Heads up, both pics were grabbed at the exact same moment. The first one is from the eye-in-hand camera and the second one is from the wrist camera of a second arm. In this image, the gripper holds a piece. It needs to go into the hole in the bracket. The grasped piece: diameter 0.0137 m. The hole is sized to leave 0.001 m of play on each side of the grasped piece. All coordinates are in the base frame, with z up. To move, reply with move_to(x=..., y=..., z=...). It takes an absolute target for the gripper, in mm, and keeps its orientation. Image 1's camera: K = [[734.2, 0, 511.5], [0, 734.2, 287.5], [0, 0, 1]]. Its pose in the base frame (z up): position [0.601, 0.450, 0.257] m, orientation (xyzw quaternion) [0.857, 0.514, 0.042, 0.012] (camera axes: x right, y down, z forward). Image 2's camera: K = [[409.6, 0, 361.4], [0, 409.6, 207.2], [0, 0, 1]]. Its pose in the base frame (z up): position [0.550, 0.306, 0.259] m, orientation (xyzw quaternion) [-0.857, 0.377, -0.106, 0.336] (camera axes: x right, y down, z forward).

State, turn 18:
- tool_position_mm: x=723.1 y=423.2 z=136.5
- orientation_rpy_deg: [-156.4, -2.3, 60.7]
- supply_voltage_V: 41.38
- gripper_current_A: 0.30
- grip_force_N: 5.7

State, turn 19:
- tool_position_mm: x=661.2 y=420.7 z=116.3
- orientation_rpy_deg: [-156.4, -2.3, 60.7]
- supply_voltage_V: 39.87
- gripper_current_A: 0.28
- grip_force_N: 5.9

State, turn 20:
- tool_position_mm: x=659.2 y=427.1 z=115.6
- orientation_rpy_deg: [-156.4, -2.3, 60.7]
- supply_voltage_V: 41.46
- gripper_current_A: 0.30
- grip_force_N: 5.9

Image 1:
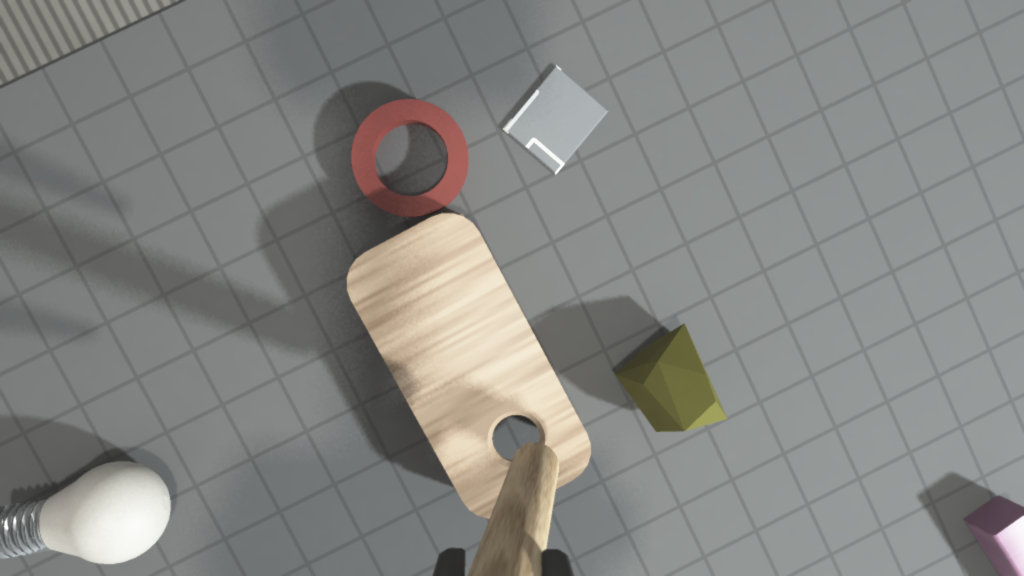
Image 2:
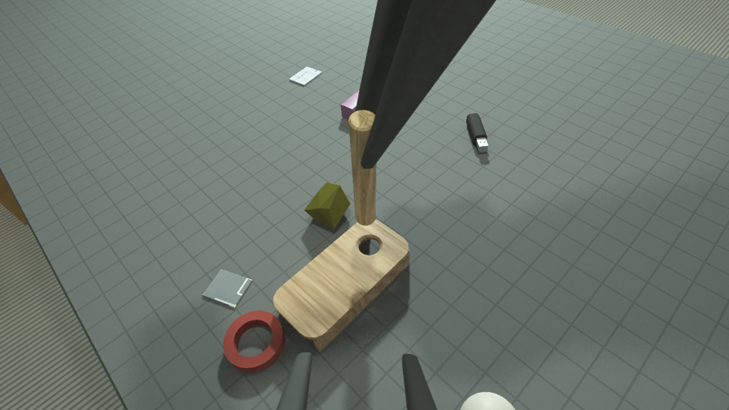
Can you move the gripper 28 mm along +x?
move_to(x=687.2, y=427.1, z=115.6)

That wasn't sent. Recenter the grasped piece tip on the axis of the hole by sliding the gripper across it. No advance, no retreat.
move_to(x=657.2, y=423.8, z=115.6)
